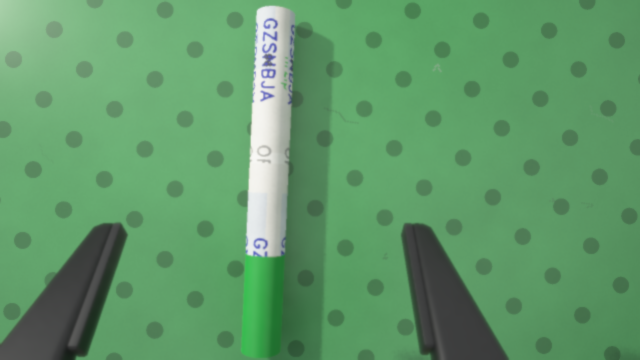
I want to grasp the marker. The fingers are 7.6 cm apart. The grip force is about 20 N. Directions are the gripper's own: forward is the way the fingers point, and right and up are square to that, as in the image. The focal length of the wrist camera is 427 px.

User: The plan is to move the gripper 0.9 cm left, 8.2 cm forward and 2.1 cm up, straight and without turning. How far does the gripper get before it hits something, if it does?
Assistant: All the way

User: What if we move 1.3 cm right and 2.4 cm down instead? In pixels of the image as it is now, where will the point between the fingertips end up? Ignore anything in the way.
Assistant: [311, 270]

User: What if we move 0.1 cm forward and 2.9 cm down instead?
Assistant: [271, 276]

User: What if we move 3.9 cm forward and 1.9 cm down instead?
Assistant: [276, 169]

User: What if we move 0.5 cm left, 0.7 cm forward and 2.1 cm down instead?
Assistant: [255, 247]
